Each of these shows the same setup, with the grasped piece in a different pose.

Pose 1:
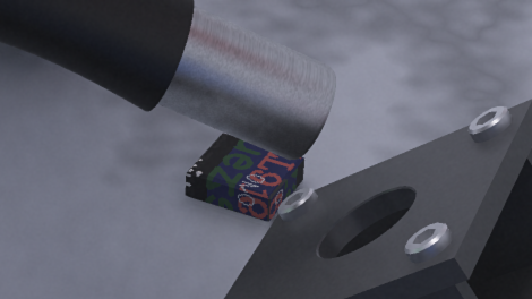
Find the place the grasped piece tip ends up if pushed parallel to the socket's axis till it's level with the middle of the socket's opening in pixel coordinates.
[376, 211]

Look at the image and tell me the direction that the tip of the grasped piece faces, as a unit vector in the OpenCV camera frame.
[0.88, 0.35, 0.33]

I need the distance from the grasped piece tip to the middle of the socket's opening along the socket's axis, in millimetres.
17.9 mm

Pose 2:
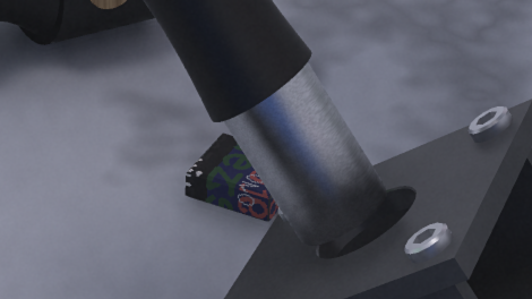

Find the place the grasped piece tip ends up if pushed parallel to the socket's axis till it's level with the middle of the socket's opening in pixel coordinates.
[354, 231]

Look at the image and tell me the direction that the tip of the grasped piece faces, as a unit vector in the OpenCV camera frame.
[0.53, 0.79, 0.30]

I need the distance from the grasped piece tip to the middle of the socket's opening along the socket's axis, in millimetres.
2.7 mm

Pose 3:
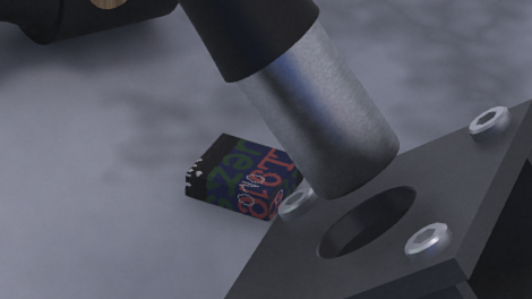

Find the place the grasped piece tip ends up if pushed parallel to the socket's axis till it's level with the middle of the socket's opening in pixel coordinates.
[380, 200]

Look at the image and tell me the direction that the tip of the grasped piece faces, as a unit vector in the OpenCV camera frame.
[0.56, 0.76, 0.33]

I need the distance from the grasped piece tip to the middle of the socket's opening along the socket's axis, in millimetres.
5.7 mm
